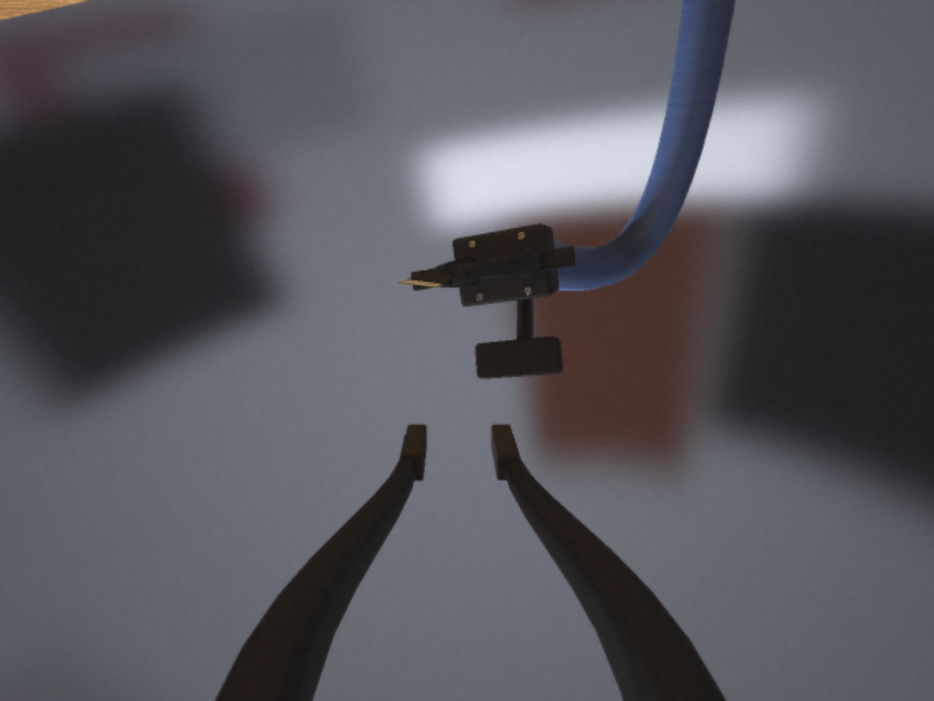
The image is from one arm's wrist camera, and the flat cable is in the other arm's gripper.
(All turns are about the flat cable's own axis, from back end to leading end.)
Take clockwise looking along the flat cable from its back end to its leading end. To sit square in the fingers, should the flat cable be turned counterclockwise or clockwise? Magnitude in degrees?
clockwise, 16°
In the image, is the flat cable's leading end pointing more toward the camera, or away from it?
toward
